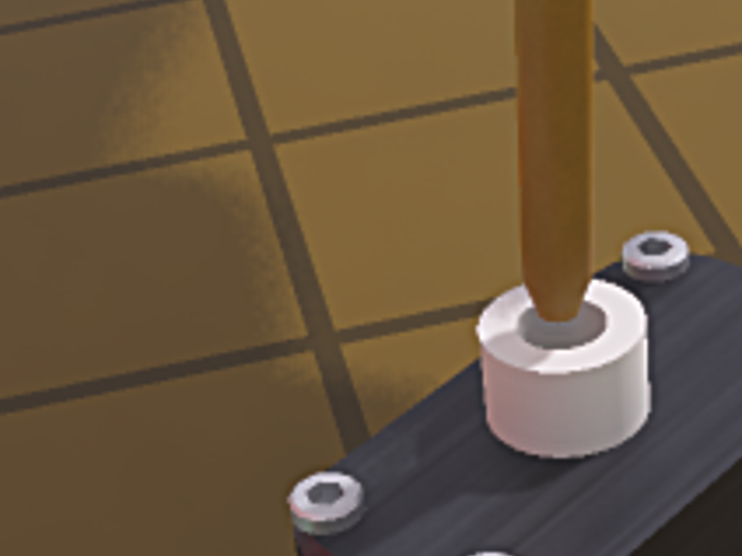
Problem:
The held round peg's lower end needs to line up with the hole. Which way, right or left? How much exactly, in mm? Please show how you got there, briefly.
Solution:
Leading end at (557, 310), hole at (561, 323)
Gap along the axis ≈ 1.8 mm
Pushed straight in, it lands at (558, 327)
Its miss has a component of 3.1 px left
Scale that way ≈ 11.09 px/mm
Offset = 3.1 / 11.09 = 0.3 mm
Answer: 0.3 mm right

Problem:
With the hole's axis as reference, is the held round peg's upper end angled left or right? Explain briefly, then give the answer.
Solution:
Leading end at (557, 310)
30 mm back along its center line: (553, 3)
If it were straight, that would be at (535, 1)
The difference has a component of 17.7 px right
At about 12.42 px/mm, that's 17.7 / 12.42 = 1.4 mm
Its upper end leans asin(1.4 / 30) = 3° that way, so its leading end points left
Answer: right

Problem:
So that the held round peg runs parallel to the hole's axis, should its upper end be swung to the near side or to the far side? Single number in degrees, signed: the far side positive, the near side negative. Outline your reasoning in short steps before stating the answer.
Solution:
If it were straight, the held round peg would be seen about 56° from end-on
It's seen about 55° from end-on
Its upper end leans 56 - 55 = 1° to the near side, so its leading end points to the far side
Answer: +1

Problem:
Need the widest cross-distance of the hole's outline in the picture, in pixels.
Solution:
93

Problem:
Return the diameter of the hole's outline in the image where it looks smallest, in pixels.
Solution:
52

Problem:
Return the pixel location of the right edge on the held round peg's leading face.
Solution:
(579, 309)

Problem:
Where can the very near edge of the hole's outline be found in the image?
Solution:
(563, 349)
